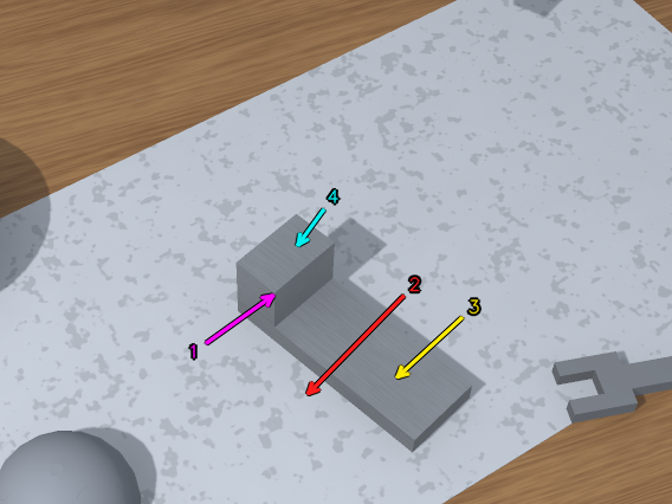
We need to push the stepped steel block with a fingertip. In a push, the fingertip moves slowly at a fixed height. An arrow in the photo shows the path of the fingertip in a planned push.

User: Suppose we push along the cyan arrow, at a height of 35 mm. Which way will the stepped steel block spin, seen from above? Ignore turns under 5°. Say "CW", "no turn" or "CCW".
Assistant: CCW
